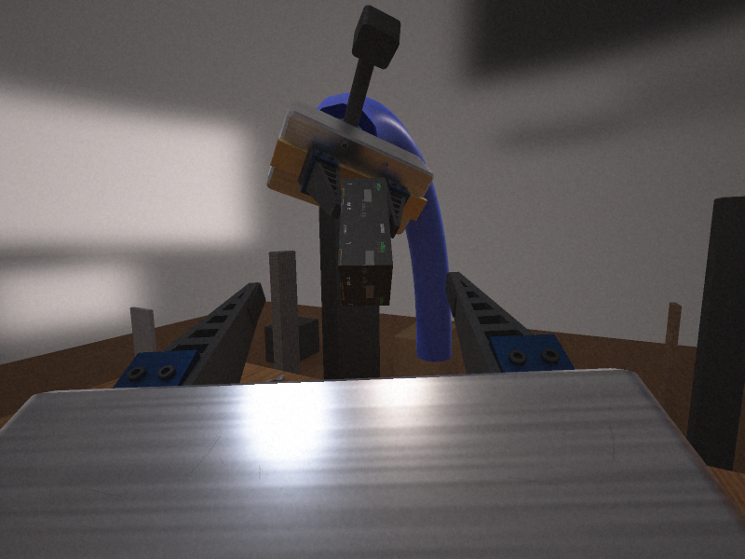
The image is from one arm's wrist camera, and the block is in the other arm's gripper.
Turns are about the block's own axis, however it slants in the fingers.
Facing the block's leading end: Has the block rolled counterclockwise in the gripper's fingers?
yes
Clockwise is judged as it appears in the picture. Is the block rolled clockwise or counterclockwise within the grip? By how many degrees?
counterclockwise, 26°
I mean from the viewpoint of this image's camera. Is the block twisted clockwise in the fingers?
no
